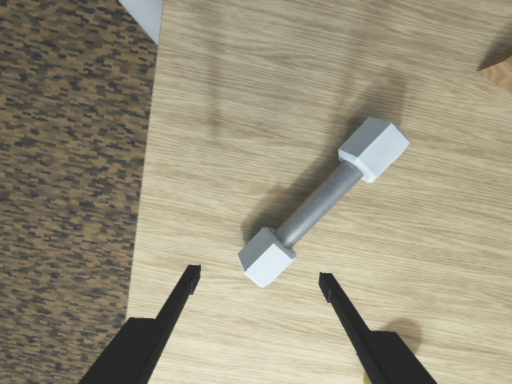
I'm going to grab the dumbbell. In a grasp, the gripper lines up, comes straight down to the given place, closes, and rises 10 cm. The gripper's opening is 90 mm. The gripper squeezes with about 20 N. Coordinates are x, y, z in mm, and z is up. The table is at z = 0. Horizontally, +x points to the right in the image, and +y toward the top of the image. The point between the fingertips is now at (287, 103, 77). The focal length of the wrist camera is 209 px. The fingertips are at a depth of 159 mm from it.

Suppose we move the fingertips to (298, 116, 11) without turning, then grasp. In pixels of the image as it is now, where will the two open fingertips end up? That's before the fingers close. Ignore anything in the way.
(226, 226) and (310, 231)

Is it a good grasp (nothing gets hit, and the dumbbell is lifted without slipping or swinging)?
No.

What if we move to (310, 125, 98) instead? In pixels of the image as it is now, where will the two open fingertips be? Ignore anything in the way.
(225, 256) and (364, 265)

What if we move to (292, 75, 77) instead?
(208, 304) and (322, 311)

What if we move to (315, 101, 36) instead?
(240, 249) and (333, 254)

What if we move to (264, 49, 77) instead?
(174, 333) and (286, 339)

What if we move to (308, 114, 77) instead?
(227, 257) and (346, 264)

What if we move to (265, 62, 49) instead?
(186, 295) and (283, 301)

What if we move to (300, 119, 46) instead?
(222, 235) and (322, 242)
